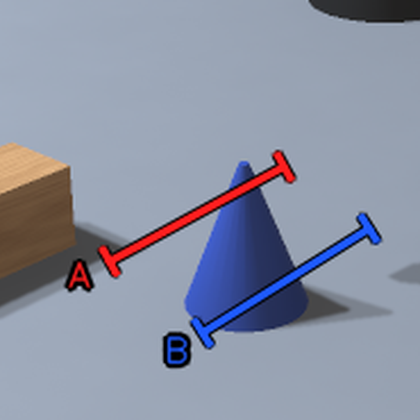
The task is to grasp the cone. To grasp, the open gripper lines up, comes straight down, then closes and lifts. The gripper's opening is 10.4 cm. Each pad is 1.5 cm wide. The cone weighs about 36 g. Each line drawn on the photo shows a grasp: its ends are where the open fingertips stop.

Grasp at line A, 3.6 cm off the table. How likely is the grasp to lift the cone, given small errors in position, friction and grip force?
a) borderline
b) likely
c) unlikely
c
